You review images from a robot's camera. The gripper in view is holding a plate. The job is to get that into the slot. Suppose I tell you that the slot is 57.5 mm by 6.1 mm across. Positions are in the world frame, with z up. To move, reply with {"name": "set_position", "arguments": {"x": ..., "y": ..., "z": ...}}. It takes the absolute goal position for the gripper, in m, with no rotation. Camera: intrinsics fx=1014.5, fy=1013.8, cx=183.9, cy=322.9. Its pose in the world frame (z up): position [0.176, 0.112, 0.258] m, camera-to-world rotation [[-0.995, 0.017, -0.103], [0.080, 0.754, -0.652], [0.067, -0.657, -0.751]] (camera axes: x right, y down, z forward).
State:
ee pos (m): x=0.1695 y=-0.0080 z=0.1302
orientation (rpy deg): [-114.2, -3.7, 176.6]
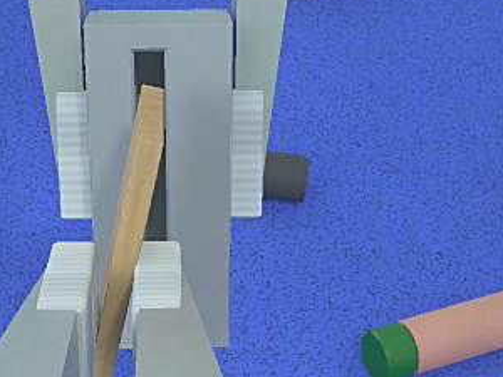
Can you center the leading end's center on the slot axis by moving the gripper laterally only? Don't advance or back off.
{"name": "set_position", "arguments": {"x": 0.1642, "y": -0.0086, "z": 0.1326}}
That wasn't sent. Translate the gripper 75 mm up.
{"name": "set_position", "arguments": {"x": 0.1695, "y": -0.0080, "z": 0.2052}}
